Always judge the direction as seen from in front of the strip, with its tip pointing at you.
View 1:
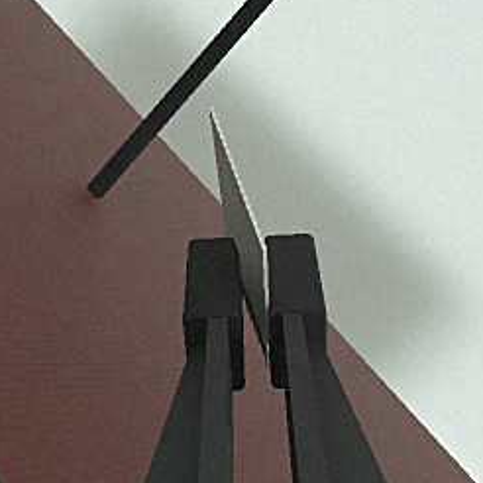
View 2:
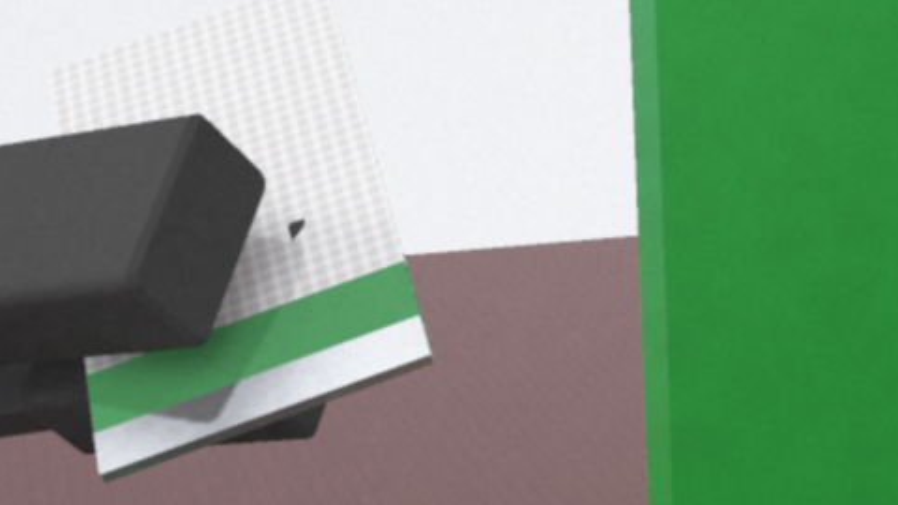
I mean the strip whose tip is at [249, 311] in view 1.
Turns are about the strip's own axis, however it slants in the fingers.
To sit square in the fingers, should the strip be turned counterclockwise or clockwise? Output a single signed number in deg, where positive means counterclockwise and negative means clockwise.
16

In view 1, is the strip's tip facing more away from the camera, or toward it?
away
